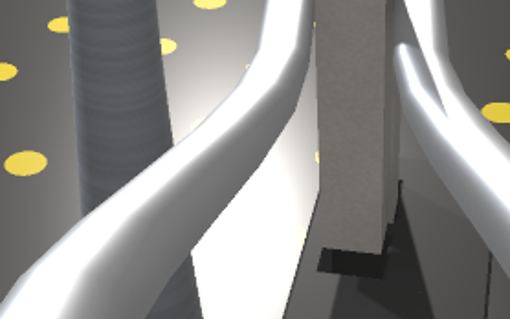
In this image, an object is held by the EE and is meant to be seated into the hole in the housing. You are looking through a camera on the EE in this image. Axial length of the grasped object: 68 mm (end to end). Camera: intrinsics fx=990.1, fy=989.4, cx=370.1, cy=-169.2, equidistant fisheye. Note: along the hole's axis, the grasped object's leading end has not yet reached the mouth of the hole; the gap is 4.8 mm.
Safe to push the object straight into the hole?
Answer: Yes. It's lined up and straight, so slide it straight in.
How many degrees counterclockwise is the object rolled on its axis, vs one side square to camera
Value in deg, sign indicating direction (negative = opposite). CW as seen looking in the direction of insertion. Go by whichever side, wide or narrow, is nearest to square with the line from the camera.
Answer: -9
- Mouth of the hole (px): [355, 251]
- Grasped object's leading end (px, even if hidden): [356, 232]
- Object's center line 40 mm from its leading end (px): [355, 44]
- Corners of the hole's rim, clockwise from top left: [331, 226], [390, 233], [382, 277], [319, 269]
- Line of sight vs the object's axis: 44 degrees
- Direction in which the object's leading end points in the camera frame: [-0.01, 0.92, 0.39]
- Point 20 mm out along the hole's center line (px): [355, 168]
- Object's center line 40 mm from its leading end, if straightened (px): [355, 44]
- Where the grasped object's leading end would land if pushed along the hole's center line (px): [356, 250]
